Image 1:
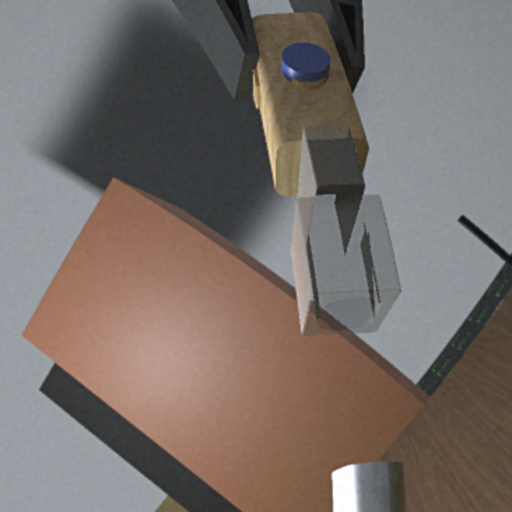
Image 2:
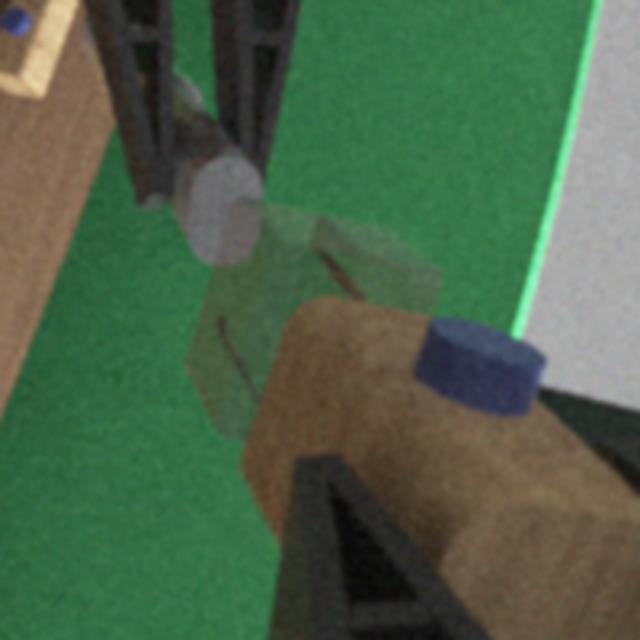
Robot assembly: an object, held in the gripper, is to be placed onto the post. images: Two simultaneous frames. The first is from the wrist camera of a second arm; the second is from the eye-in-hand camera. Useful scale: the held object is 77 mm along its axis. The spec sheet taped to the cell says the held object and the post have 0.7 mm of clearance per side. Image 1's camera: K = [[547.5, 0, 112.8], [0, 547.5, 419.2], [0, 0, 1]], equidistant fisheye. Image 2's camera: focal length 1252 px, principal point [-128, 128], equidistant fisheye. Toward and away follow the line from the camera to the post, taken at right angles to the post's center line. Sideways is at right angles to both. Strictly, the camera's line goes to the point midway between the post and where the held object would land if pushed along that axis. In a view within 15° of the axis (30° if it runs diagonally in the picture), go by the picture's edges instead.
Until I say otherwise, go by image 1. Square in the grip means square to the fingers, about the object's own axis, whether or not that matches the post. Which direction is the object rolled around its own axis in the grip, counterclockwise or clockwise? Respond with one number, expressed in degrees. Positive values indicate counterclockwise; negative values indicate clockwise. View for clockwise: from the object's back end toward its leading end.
-12.3
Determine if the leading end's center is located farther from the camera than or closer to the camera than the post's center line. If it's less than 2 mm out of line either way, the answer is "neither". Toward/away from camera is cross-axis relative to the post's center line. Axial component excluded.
neither
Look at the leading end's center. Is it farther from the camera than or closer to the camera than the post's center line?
Farther
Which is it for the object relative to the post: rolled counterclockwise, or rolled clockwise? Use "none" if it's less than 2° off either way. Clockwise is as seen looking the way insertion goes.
Clockwise
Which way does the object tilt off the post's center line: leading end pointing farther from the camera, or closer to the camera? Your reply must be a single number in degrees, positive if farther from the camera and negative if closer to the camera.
2.6
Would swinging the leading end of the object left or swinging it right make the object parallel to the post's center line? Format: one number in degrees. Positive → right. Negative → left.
-0.4
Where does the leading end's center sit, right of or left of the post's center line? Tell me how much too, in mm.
0.8 mm left
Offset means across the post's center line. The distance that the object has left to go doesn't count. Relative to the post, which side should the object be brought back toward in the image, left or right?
Right
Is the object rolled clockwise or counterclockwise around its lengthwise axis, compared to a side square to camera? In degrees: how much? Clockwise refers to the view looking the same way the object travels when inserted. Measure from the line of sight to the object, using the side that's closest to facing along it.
12.4° counterclockwise
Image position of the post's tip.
[367, 468]
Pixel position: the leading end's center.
[348, 315]
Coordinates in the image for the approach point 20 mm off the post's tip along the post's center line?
[357, 360]
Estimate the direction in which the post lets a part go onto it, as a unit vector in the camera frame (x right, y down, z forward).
[-0.02, 0.97, -0.22]
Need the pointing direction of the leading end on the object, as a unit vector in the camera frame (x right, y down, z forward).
[0.01, 0.98, -0.19]
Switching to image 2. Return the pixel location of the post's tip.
[225, 211]
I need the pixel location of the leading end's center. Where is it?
[270, 295]
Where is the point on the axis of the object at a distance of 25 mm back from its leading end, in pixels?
[328, 371]
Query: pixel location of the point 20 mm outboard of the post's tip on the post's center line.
[254, 257]
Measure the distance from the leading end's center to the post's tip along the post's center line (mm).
29.7
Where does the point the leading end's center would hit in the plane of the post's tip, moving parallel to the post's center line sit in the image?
[225, 222]
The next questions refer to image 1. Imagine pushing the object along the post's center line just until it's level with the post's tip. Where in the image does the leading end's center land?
[363, 470]
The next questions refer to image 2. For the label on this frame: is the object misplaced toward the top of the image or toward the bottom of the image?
Bottom
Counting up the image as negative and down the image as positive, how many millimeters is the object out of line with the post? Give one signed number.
+1.6 mm
